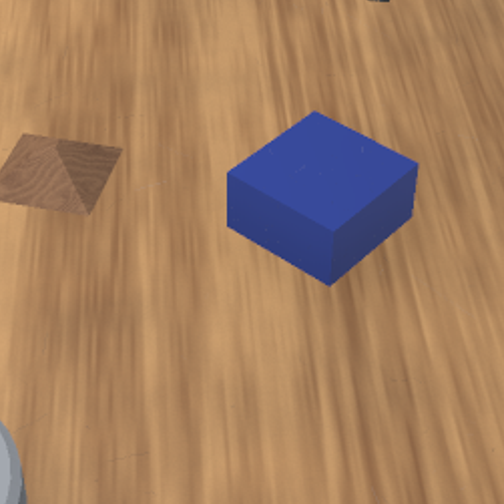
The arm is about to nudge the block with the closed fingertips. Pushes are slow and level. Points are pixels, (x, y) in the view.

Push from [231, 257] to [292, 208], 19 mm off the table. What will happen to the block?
It slides along with almost no turn.
